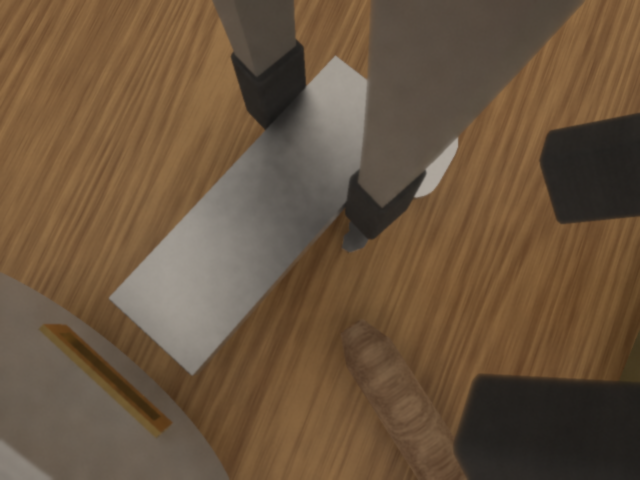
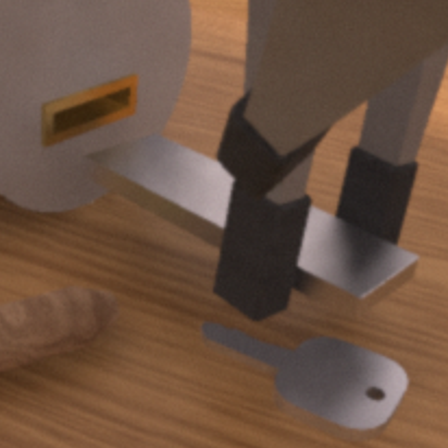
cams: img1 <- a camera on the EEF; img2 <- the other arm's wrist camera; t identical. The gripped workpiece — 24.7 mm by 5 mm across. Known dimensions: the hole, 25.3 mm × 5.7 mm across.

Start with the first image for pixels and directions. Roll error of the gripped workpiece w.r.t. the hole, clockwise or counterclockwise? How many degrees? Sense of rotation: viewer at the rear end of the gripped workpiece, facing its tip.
clockwise, 5°
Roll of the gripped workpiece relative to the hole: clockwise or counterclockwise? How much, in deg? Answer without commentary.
clockwise, 5°
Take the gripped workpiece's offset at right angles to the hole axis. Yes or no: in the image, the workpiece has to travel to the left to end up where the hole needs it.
Yes
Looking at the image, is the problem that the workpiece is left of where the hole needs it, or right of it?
It's right of it.
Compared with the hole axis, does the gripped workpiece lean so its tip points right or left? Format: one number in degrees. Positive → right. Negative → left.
0
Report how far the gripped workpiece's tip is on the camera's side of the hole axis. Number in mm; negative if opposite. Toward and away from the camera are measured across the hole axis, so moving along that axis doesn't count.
-8.2
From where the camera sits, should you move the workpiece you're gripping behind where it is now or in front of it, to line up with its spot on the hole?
In front
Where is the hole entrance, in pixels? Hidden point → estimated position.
[110, 375]
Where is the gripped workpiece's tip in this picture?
[152, 337]
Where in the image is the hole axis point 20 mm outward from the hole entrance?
[180, 299]
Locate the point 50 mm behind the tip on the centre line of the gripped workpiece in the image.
[305, 168]
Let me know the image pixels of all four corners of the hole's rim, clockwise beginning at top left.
[58, 332], [70, 332], [161, 416], [154, 421]
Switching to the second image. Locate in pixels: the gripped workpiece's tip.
[119, 153]
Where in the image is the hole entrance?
[93, 110]
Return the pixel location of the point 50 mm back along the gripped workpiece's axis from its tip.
[287, 237]
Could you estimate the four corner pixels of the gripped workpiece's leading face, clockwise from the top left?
[83, 155], [155, 133], [153, 151], [81, 175]
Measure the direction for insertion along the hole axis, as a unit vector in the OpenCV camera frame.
[-0.72, -0.36, 0.60]
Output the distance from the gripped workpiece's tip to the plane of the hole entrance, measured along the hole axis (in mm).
9.3 mm
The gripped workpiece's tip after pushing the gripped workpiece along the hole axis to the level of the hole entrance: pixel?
[93, 140]
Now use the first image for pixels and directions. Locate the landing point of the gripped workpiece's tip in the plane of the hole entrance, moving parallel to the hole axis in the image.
[122, 370]
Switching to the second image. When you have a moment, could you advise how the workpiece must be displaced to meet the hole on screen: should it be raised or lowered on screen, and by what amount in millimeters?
Raised, 6.6 mm
